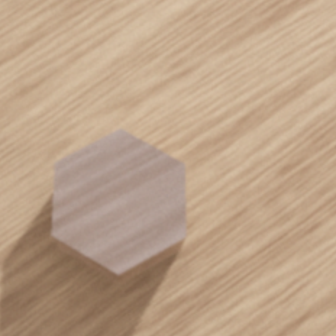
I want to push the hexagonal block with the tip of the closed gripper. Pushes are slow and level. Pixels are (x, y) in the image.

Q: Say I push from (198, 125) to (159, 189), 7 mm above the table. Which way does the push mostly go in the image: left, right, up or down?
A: down

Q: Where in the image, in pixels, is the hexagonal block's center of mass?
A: (119, 207)

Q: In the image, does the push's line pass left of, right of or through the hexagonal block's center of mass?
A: Right of it

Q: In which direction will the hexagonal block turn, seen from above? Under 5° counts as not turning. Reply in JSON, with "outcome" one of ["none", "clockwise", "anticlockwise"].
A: {"outcome": "clockwise"}
